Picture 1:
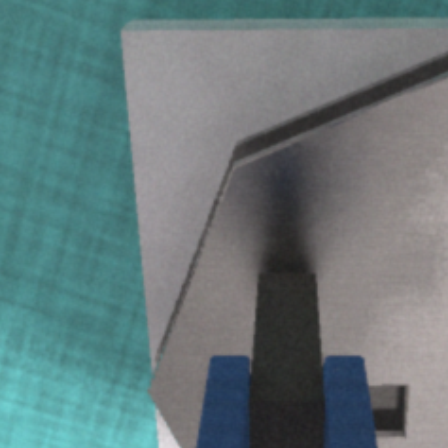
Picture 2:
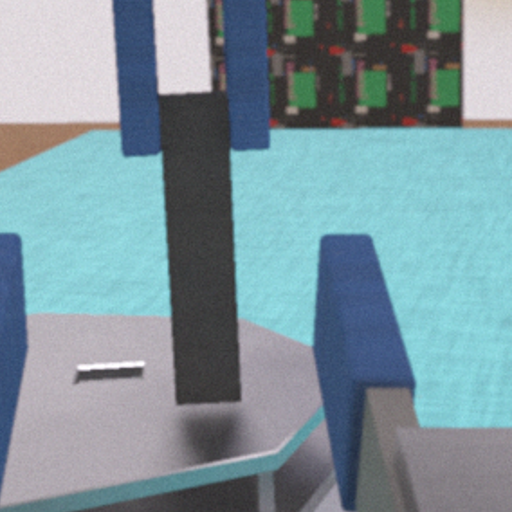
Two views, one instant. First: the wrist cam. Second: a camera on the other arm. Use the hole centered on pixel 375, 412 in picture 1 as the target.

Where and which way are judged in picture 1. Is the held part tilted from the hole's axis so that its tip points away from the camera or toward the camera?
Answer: away

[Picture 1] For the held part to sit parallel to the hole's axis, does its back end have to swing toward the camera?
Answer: no

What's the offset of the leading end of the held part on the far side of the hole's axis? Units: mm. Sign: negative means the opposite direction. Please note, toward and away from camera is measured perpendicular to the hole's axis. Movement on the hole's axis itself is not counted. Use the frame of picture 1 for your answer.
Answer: -37.4

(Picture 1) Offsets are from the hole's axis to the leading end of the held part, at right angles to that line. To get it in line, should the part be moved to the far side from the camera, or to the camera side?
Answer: To the far side from the camera, 37.4 mm.

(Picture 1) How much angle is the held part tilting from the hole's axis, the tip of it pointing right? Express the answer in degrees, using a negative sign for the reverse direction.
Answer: 0
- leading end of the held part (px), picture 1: (287, 300)
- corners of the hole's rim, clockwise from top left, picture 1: (346, 387), (407, 386), (404, 437), (345, 438)
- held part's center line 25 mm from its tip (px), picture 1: (287, 343)
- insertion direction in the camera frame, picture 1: [-0.01, -0.52, 0.85]
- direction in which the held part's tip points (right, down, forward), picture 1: [0.00, -0.49, 0.87]
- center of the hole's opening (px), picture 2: (109, 373)
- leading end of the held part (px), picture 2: (208, 393)
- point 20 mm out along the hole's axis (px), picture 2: (103, 294)
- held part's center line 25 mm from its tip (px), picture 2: (202, 283)
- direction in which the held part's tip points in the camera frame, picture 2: [0.05, 0.97, 0.24]
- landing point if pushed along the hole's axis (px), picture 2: (208, 407)
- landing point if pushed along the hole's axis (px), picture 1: (287, 295)
